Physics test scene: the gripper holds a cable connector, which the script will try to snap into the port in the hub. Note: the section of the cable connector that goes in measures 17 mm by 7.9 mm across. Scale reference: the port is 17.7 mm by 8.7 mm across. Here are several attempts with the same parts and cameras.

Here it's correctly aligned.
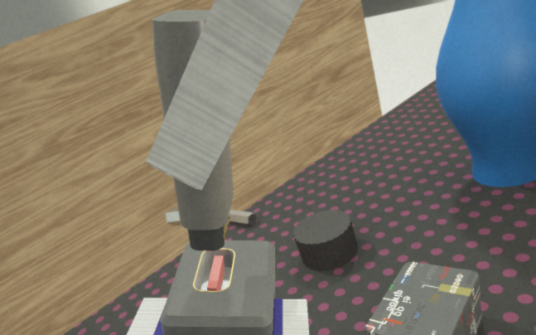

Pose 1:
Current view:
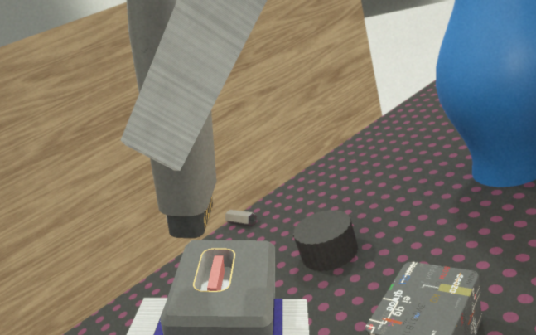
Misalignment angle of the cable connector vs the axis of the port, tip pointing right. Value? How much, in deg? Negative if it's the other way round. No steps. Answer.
-1
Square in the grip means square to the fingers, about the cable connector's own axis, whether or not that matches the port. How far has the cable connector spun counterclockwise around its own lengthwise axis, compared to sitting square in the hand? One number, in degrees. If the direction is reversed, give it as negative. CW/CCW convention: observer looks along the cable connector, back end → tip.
-2
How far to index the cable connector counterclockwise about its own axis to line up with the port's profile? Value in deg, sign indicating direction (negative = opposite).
1
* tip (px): [192, 219]
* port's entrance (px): [215, 268]
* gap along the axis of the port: 15.6 mm

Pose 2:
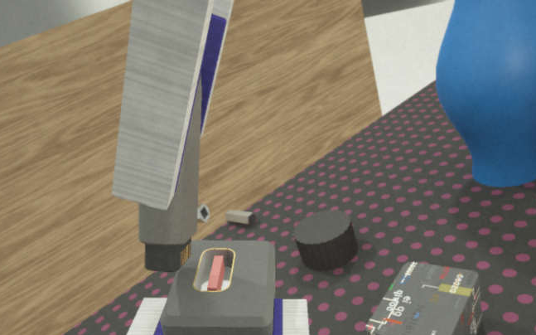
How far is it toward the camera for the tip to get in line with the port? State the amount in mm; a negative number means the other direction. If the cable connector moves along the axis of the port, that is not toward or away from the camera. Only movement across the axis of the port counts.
-2.1
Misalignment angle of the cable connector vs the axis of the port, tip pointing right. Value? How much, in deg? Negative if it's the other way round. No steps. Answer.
-10
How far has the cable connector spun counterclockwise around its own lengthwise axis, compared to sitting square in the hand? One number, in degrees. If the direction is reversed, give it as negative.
-1
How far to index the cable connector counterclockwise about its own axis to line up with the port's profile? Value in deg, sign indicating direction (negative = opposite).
0
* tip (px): [169, 261]
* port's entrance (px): [215, 268]
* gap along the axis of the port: 5.9 mm

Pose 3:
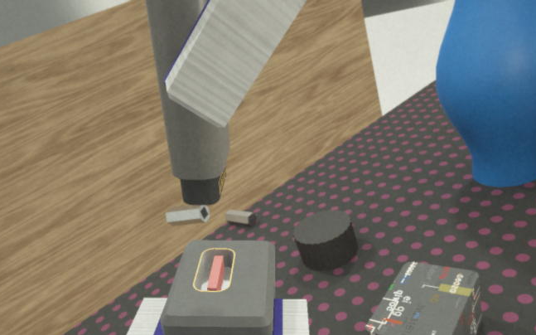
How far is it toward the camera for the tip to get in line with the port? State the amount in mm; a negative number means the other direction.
-0.1
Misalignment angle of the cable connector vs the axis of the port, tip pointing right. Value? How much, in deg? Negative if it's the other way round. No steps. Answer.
0
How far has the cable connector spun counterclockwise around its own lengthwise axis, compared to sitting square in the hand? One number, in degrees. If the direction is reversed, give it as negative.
-16
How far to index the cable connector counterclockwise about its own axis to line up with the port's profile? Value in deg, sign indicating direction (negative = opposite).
0
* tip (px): [205, 187]
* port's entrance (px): [215, 268]
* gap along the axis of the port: 23.6 mm
